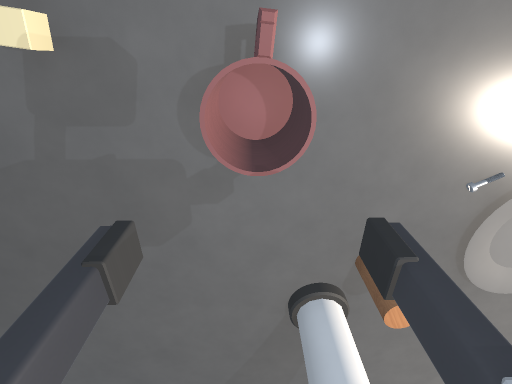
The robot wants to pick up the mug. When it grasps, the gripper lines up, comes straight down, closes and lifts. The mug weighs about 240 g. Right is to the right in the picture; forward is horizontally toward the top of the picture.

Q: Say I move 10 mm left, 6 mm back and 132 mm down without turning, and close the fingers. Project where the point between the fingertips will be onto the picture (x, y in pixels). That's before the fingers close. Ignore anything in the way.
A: (239, 148)

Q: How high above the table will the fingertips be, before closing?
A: 62 mm

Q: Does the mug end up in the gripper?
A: No

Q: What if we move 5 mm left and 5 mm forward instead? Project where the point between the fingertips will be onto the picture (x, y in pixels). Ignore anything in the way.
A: (239, 227)

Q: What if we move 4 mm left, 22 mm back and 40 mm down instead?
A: (244, 226)

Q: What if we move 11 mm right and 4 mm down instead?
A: (278, 231)

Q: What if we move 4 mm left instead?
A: (241, 238)

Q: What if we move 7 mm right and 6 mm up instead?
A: (270, 247)

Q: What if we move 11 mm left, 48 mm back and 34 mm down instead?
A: (233, 267)

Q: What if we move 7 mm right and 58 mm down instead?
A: (262, 177)
